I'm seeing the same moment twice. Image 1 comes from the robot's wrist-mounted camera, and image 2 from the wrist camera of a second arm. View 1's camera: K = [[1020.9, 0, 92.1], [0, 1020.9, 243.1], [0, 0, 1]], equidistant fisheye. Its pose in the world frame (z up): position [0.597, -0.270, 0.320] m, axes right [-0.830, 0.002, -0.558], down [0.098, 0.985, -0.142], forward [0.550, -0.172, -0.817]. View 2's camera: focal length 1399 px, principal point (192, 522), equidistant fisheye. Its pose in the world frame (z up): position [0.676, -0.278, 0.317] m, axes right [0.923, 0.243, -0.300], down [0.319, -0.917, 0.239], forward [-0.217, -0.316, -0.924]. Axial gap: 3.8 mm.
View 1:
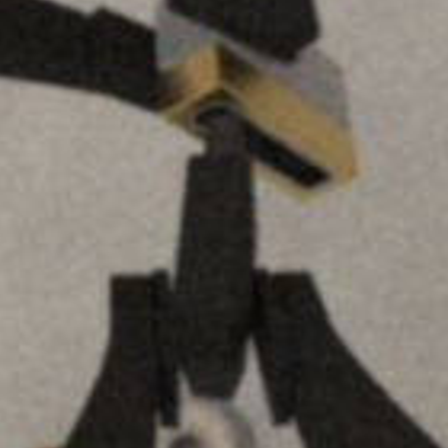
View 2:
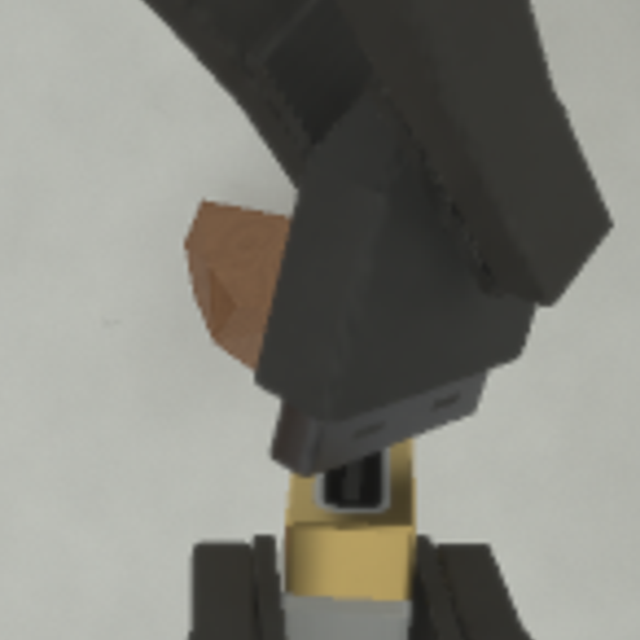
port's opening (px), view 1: (266, 149)
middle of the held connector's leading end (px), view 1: (230, 160)
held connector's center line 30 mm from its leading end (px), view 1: (210, 358)
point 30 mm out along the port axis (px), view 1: (285, 332)
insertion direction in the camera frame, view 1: [-0.01, -0.88, 0.47]
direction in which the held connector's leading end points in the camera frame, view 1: [0.14, -0.93, 0.34]
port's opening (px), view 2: (354, 437)
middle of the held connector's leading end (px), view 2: (379, 432)
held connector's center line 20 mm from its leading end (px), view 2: (434, 237)
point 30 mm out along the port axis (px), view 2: (367, 143)
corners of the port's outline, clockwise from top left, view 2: (331, 377), (383, 379), (382, 510), (320, 507)
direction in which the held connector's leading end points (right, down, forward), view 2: [-0.19, 0.84, 0.52]
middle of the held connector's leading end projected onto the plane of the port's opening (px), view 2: (377, 468)
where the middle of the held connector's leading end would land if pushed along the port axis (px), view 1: (228, 139)
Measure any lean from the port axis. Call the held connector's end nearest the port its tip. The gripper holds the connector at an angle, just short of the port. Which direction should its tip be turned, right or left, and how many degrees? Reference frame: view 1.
Left, 10 degrees
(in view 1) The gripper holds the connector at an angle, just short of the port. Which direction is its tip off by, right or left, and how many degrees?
Right, 10 degrees
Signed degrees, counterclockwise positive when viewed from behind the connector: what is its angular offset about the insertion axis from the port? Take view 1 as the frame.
-37
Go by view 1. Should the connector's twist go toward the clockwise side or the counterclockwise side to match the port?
counterclockwise
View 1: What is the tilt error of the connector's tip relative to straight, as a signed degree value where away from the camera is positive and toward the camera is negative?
-7°
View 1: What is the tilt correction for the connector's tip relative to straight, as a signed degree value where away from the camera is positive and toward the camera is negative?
+7°
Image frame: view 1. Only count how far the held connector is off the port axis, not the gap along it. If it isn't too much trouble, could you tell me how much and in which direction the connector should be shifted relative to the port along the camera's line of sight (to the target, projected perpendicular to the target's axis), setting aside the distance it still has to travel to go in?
3.8 mm away from the camera
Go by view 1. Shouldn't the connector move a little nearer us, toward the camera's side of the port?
No
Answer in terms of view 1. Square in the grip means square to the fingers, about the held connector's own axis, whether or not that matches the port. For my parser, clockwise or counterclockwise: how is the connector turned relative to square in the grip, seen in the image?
counterclockwise
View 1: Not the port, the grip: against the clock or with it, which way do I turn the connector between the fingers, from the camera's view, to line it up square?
with
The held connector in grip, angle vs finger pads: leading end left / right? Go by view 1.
right
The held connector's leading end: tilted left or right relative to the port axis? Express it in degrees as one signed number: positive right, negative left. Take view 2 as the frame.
-12
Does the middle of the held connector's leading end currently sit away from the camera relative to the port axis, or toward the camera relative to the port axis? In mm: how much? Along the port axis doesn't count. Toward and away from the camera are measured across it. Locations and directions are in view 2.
toward, 6.3 mm
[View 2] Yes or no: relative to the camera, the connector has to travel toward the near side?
No
